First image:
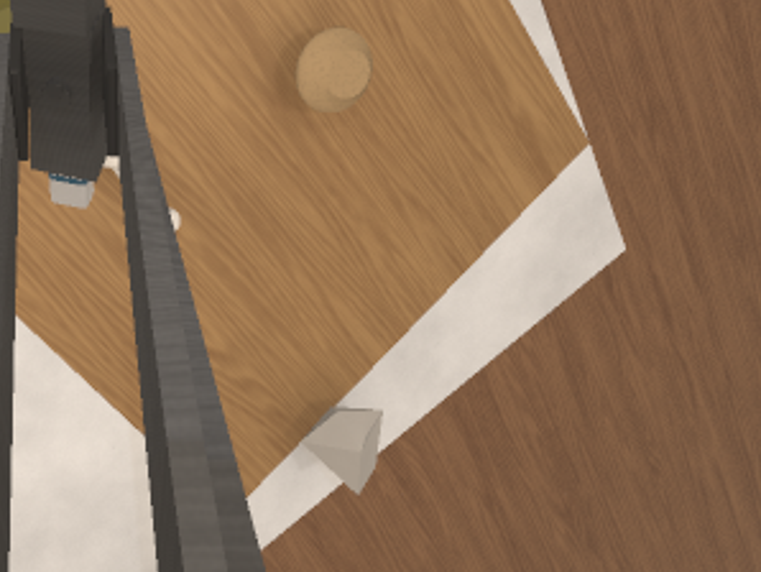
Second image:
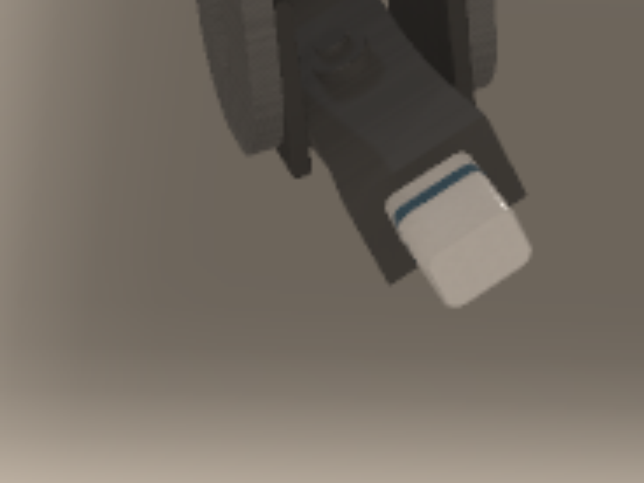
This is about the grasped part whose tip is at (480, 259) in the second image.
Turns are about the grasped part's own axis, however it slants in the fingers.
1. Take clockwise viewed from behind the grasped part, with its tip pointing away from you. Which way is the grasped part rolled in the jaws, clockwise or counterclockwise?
clockwise
